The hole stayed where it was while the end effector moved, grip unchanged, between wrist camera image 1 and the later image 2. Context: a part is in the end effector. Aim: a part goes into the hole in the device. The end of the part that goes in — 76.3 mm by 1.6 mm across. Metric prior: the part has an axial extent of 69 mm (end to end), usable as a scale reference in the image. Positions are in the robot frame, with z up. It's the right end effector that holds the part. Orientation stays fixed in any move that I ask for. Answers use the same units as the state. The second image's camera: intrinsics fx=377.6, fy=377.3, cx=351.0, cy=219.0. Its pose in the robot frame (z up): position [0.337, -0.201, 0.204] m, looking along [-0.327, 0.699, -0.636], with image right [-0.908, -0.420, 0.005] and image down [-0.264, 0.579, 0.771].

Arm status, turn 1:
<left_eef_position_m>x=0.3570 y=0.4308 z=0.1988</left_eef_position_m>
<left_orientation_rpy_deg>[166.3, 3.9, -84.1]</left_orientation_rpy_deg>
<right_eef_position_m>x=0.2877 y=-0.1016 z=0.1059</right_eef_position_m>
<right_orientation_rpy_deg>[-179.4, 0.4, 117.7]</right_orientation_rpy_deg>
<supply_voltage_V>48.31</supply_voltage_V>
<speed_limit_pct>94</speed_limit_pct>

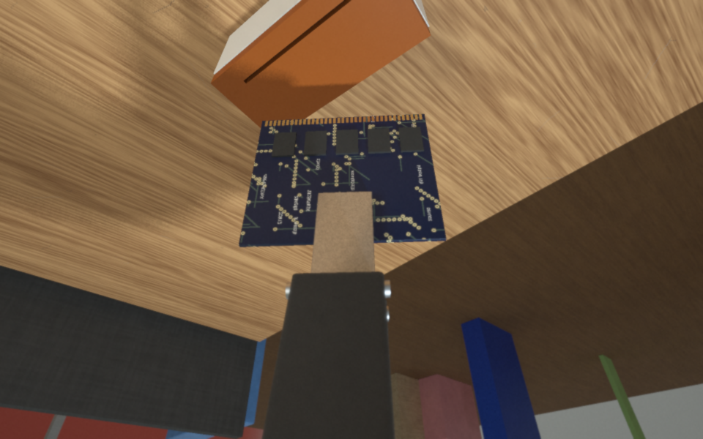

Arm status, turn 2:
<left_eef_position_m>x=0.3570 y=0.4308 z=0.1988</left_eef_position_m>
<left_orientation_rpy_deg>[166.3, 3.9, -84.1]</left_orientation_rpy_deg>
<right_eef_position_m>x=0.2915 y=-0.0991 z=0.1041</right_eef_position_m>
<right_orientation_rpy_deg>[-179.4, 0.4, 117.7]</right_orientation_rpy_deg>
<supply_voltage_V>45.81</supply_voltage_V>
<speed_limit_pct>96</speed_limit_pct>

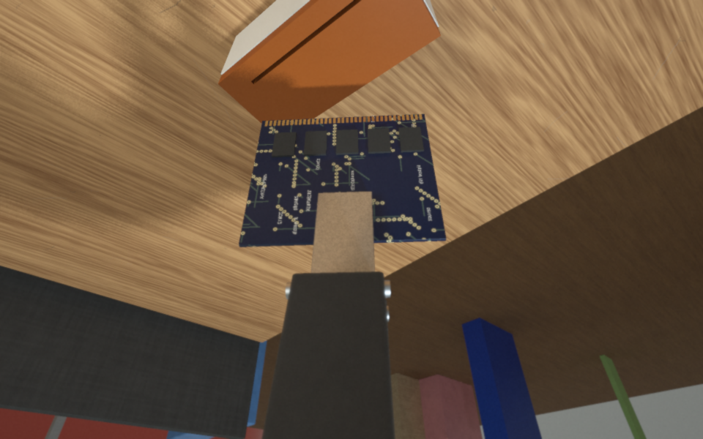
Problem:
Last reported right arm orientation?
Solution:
[-179.4, 0.4, 117.7]
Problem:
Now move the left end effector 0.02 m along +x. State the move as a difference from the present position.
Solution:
x=0.0200 y=0.0000 z=0.0000
